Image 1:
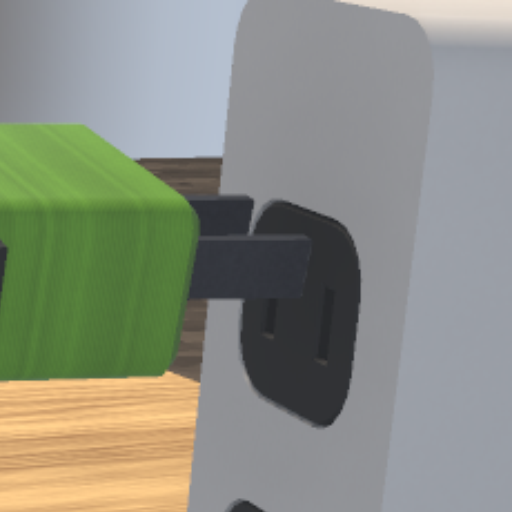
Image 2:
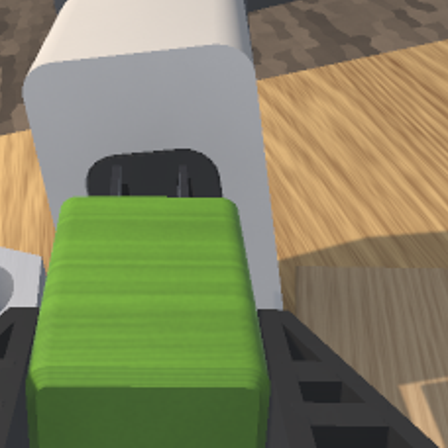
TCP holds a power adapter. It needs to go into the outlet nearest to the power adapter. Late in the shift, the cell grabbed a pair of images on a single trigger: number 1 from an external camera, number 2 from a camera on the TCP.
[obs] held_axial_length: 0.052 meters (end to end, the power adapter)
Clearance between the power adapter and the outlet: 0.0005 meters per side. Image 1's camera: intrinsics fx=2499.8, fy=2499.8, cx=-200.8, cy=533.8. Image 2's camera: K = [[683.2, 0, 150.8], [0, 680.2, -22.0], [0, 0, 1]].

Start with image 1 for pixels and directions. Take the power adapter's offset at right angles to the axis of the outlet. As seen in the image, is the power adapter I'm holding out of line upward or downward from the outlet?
upward

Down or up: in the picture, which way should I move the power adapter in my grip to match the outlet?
down

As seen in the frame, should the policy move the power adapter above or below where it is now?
Below

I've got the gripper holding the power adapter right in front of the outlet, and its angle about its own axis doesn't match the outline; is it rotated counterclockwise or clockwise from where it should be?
It's rotated 9° clockwise from where it should be.

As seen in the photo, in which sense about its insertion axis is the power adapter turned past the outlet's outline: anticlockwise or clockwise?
clockwise

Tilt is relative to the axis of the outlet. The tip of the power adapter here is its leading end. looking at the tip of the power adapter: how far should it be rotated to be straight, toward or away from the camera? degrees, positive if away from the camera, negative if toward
-4°

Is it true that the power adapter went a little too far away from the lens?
No

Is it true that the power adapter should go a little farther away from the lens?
Yes
